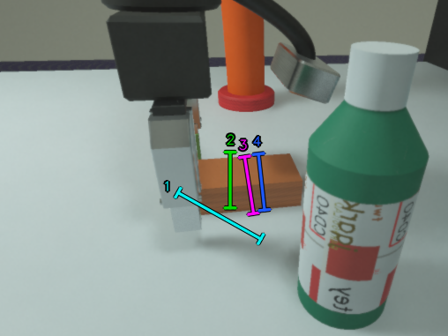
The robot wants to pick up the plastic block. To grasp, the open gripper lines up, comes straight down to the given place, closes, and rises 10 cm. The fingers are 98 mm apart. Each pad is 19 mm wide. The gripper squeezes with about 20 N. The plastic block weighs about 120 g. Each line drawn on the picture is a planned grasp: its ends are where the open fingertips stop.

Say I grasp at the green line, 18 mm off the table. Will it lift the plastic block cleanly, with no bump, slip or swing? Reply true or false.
true
